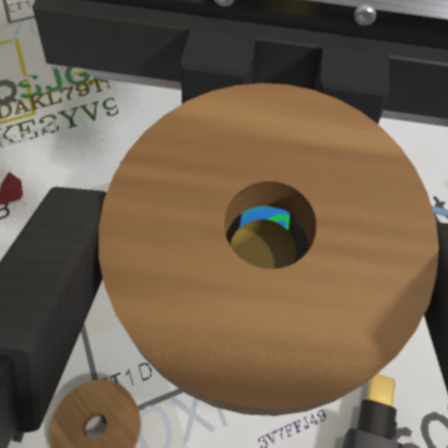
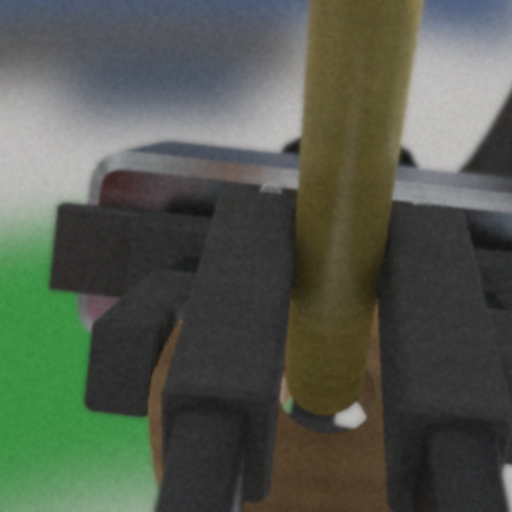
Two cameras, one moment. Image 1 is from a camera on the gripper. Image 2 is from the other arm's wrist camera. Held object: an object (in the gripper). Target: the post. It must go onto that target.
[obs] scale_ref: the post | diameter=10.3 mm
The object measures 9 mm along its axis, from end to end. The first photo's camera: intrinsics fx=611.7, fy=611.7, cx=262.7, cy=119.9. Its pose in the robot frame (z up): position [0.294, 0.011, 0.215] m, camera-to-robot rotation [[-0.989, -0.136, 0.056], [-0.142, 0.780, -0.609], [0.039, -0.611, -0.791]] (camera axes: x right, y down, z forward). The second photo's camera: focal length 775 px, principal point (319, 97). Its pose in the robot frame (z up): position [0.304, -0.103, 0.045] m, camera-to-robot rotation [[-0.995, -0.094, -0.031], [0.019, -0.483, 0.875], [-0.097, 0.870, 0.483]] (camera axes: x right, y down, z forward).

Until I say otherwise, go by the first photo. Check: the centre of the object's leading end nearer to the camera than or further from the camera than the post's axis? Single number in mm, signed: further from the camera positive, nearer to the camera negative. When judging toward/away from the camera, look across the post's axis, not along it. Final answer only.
0.2
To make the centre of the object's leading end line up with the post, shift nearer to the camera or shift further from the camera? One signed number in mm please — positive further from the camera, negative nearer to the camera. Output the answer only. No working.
-0.2
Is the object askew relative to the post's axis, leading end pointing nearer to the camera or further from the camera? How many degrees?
0 degrees
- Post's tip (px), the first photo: (263, 250)
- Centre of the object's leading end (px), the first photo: (266, 245)
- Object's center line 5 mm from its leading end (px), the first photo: (268, 234)
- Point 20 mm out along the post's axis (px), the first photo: (272, 198)
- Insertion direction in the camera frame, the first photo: [-0.06, 0.51, 0.86]
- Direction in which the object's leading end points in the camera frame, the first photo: [-0.05, 0.51, 0.86]
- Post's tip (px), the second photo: (324, 379)
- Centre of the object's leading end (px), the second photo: (327, 388)
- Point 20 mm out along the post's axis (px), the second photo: (316, 460)
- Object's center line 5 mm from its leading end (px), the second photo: (324, 410)
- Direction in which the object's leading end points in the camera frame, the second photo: [0.06, -0.81, -0.58]
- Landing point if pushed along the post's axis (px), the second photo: (327, 381)
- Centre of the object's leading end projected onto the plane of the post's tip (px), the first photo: (265, 249)
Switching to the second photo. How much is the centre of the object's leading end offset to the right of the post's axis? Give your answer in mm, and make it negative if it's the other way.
0.4
